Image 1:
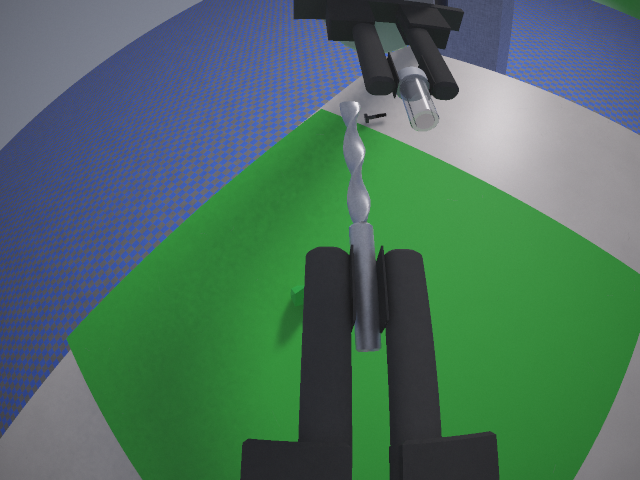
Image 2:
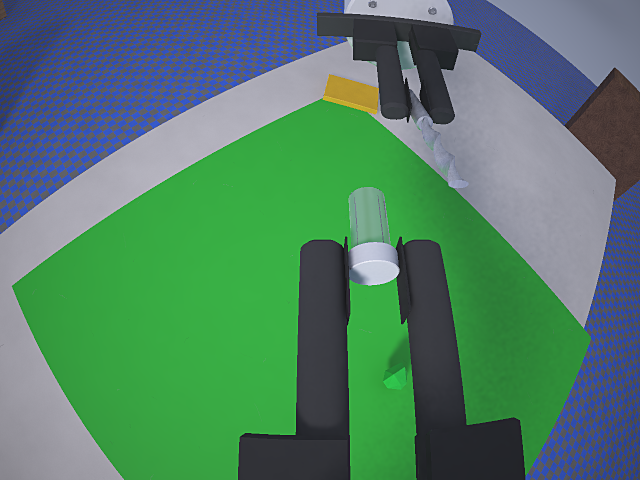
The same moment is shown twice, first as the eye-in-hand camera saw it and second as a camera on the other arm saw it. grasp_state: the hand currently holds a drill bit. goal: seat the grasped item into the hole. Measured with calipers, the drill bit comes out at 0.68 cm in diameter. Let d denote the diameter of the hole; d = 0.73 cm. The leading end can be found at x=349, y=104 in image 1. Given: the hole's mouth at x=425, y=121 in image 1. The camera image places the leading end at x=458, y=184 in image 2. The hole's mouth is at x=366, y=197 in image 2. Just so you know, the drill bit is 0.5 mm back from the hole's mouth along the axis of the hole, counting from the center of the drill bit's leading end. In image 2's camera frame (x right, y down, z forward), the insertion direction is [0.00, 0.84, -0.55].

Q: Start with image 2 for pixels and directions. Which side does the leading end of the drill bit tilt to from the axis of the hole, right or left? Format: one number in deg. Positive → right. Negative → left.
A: 5
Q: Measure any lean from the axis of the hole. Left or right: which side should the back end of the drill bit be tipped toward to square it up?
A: Right
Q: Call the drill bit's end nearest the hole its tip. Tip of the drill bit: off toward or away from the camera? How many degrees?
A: Toward, 13°
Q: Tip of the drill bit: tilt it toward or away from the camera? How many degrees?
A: Away, 13°
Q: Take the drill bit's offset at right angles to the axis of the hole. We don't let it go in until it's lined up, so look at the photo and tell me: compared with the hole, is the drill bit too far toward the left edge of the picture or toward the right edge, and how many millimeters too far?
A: Toward the right edge, 28 mm
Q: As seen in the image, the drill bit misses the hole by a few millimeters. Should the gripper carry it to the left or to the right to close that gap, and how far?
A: To the left, 28 mm
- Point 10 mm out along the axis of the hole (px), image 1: x=431, y=140
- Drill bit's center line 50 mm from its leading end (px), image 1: x=362, y=253
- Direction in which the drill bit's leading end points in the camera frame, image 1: [-0.04, -0.96, 0.28]
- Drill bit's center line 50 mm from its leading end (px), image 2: x=420, y=116
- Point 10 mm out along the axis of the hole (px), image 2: x=363, y=173
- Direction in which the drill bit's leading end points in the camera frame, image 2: [0.01, 0.68, -0.73]
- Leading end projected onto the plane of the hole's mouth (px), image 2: x=458, y=185
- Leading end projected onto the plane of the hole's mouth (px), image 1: x=349, y=103
